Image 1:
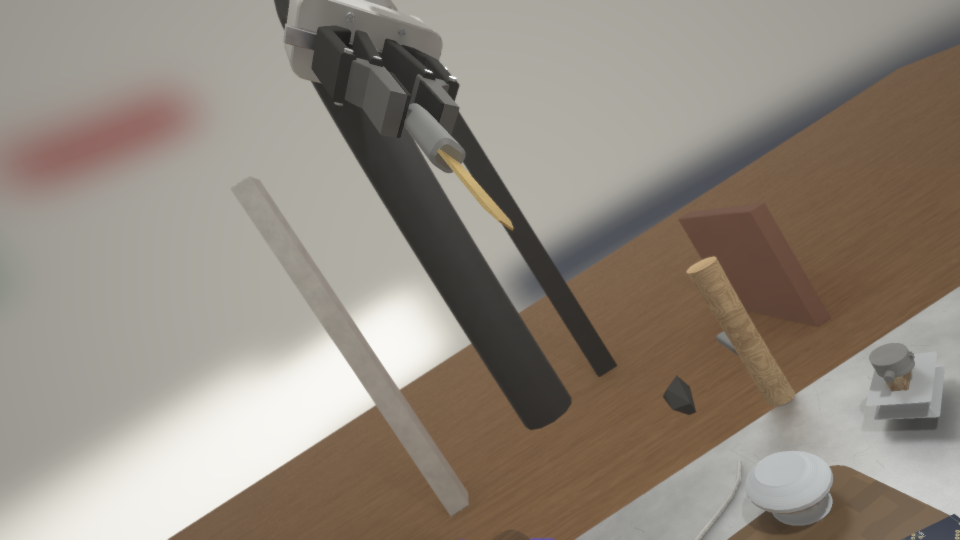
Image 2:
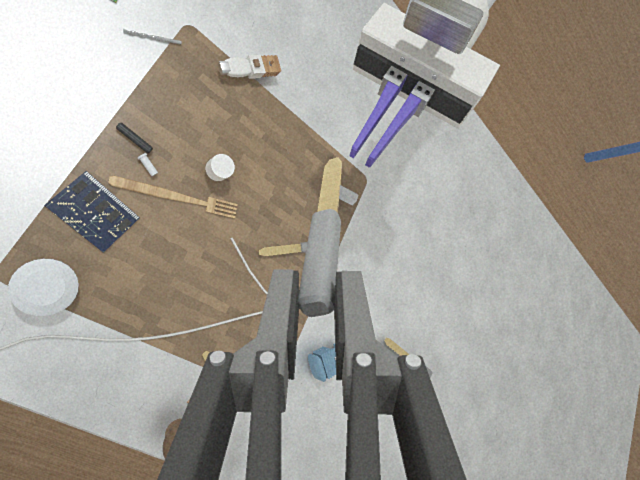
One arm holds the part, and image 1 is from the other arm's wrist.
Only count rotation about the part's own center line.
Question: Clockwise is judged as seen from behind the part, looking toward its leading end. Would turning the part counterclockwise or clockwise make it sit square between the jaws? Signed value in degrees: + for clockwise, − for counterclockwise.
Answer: 22
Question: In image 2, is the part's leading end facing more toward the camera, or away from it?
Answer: Away
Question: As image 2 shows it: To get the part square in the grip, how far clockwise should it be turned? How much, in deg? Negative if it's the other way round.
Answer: 22
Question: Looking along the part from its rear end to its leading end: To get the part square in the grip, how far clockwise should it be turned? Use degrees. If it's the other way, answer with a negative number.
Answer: 22
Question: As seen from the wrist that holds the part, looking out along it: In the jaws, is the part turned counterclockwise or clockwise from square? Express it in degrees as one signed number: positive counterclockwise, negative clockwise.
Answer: 22
